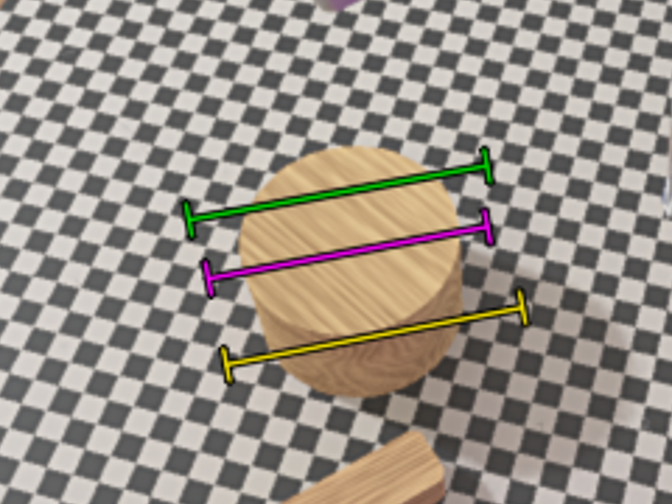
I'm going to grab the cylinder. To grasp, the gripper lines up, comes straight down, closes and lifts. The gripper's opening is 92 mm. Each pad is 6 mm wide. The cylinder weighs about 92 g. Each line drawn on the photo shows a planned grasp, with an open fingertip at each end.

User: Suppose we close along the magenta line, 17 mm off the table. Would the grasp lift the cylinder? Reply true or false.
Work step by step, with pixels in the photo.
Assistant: Open fingertips: (208, 278) and (487, 226)
Way in: clear.
The fingers overlap it by 26 mm from their tips.
Width at the pads: 64 mm
Once gripped, the pads press on it about 10° from head-on.
Weight: about 92 g
Center of mass: (356, 271), 10 mm horizontally from the middle of where it's gripped
The pads can hold that.
Answer: true
